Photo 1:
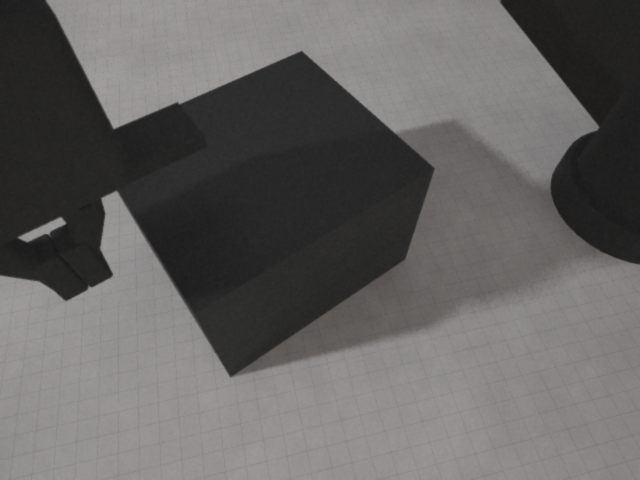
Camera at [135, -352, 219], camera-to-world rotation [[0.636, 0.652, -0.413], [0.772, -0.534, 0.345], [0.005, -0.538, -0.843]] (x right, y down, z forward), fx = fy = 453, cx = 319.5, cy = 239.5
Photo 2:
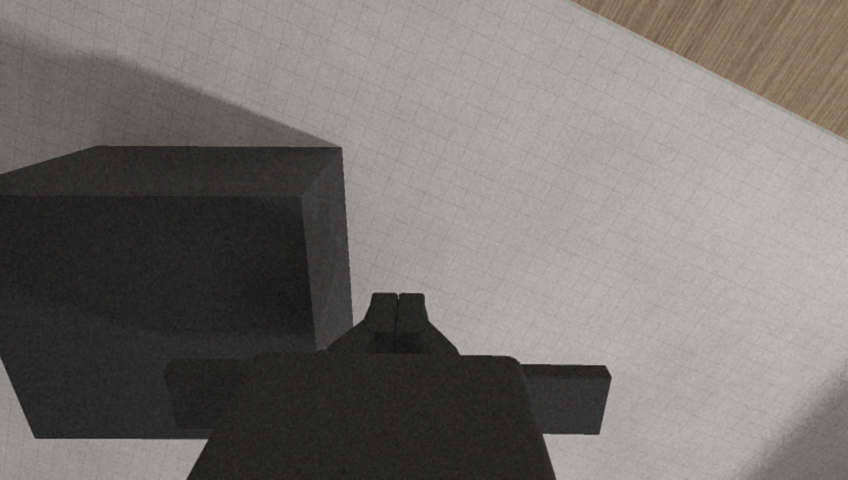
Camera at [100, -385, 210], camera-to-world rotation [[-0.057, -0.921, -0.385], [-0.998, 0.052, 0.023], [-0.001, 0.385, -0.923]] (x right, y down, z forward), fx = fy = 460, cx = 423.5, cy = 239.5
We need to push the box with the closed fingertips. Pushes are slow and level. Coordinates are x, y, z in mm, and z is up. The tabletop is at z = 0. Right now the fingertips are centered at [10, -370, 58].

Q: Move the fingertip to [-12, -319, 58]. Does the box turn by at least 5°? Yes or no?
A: Yes

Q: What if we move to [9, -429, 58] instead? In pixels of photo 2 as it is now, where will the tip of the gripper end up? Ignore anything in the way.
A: [554, 301]

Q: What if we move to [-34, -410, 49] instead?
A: [499, 380]
